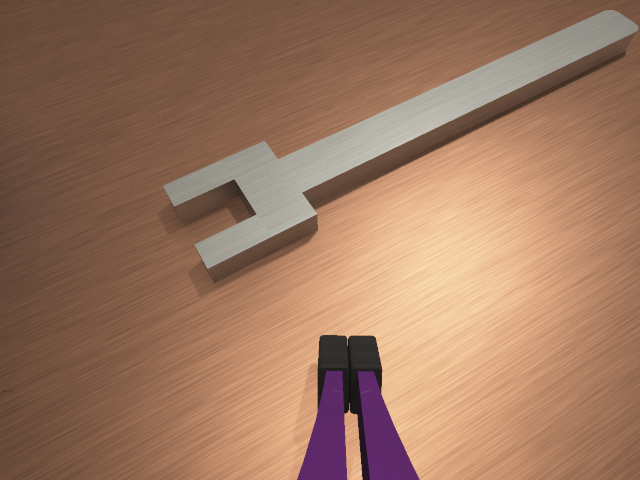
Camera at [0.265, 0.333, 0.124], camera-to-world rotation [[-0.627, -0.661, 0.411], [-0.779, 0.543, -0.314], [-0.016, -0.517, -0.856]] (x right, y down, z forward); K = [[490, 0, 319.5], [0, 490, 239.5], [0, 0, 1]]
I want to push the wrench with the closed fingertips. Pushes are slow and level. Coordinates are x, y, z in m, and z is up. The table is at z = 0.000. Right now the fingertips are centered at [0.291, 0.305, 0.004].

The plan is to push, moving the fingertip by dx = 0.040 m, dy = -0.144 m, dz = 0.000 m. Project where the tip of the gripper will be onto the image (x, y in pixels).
[568, 38]

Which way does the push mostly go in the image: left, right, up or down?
up

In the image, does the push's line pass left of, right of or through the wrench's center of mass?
Right of it

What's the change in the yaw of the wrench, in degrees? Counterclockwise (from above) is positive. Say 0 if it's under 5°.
9
